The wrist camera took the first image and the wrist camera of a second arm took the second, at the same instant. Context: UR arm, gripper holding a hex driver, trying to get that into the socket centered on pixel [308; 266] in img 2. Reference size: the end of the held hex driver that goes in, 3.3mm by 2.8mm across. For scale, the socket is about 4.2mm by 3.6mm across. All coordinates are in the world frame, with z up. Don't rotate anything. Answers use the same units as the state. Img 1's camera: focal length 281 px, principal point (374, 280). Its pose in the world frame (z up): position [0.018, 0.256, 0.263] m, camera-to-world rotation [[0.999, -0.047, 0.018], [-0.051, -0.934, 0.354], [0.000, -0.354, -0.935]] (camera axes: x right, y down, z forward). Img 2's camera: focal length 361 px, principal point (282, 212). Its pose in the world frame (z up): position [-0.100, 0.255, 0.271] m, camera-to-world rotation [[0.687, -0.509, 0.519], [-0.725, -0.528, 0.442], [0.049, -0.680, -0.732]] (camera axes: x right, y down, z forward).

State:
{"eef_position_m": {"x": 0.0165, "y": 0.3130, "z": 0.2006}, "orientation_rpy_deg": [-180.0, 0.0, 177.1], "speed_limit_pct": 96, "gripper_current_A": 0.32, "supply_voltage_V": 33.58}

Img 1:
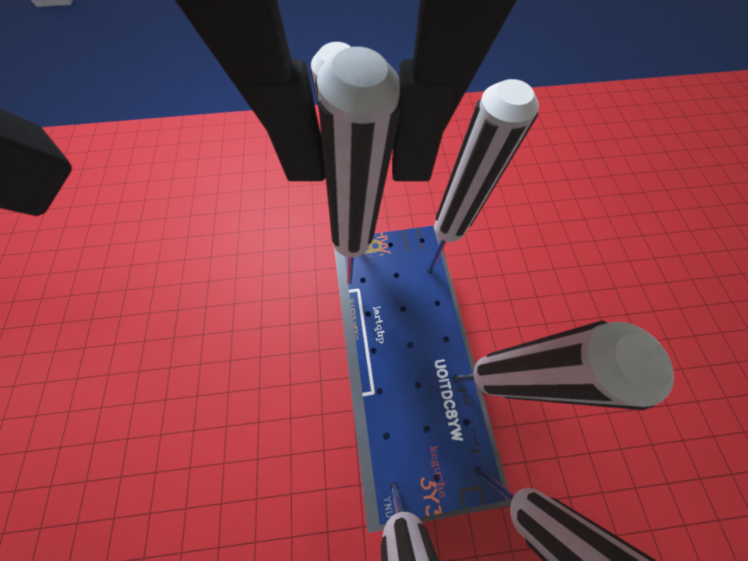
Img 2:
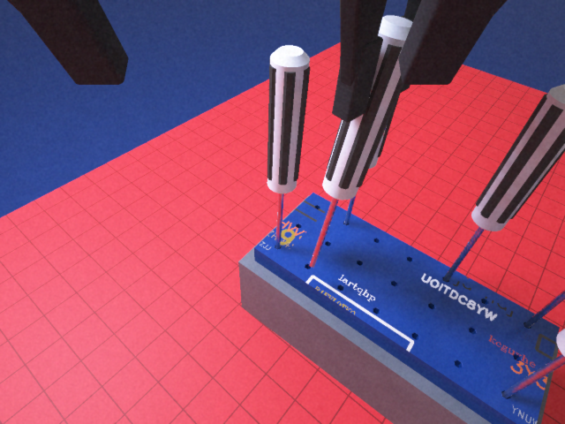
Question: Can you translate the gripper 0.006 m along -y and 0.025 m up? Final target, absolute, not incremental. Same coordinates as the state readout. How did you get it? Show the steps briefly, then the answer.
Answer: Now at {"x": 0.0165, "y": 0.3130, "z": 0.2006}
Move by {"x": 0.0000, "y": -0.0060, "z": 0.0250}
x: 0.0165 + 0.0000 = 0.0165
y: 0.3130 - 0.0060 = 0.3070
z: 0.2006 + 0.0250 = 0.2256
Answer: {"x": 0.0165, "y": 0.3070, "z": 0.2256}
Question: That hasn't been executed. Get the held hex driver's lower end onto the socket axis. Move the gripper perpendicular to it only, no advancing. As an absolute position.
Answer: {"x": 0.0247, "y": 0.3207, "z": 0.2006}
